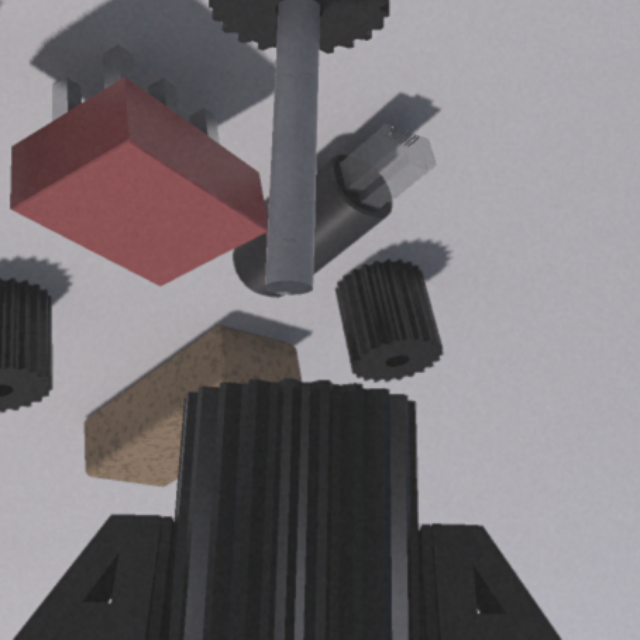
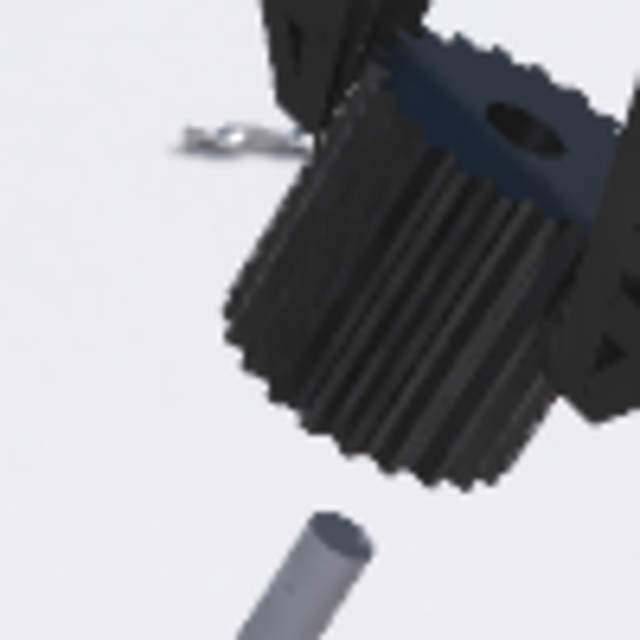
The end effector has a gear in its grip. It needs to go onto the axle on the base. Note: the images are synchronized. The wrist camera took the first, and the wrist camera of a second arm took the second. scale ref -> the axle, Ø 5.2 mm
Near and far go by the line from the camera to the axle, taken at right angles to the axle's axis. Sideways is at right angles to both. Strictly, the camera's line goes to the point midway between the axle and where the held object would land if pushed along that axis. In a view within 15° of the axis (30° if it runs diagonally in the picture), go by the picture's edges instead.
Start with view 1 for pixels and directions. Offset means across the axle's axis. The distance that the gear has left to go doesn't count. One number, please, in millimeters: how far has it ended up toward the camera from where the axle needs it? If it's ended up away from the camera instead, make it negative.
+5.4 mm
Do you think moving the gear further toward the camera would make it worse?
Yes
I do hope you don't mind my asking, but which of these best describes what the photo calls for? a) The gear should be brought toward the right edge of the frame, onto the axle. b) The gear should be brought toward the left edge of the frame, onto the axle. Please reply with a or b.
b
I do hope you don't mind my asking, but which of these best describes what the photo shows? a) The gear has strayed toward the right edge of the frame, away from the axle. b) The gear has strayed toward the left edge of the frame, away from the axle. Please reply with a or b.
a
